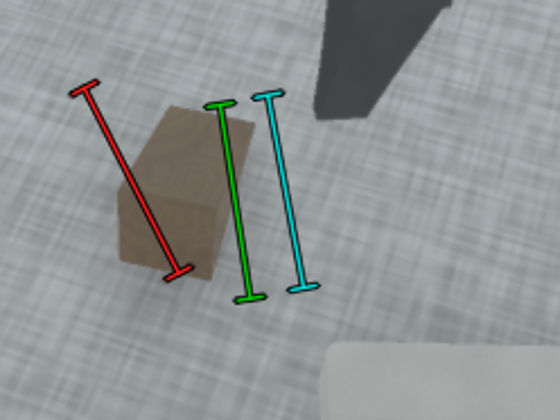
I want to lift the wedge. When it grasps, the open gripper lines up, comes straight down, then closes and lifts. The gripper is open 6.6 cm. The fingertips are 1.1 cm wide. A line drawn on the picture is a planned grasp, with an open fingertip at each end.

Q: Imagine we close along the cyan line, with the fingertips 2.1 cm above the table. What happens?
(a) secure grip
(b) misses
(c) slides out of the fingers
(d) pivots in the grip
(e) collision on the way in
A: b
